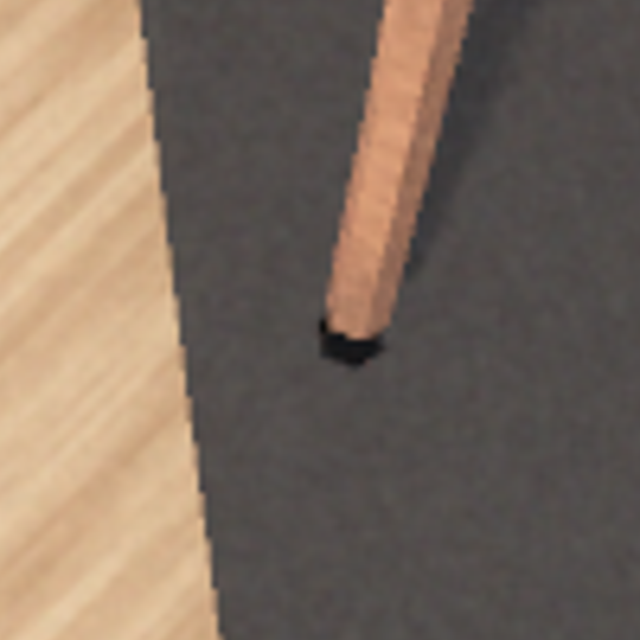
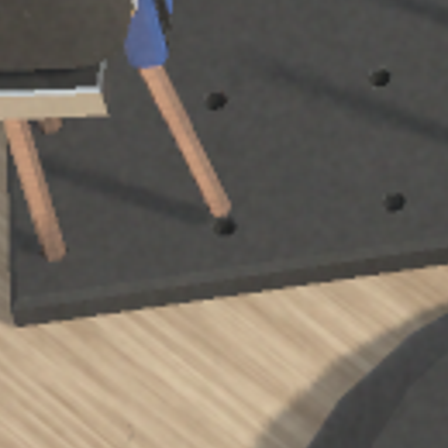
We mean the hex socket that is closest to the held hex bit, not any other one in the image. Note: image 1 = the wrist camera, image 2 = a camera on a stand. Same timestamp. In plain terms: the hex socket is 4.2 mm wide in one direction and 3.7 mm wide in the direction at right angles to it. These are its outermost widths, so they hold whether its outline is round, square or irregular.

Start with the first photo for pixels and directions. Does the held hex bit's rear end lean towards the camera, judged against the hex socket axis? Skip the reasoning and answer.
No

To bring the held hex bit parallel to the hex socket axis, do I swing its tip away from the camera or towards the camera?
Away
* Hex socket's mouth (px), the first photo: (353, 332)
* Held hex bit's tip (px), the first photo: (357, 313)
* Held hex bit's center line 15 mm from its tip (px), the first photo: (388, 177)
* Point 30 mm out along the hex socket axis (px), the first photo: (381, 148)
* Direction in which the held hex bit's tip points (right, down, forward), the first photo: [-0.09, 0.61, 0.79]
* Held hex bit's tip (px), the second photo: (221, 209)
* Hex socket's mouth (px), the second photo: (224, 226)
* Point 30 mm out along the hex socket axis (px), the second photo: (197, 112)
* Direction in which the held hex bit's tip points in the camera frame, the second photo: [0.21, 0.69, 0.69]
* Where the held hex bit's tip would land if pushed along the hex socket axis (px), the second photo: (225, 226)
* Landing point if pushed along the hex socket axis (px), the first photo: (353, 335)
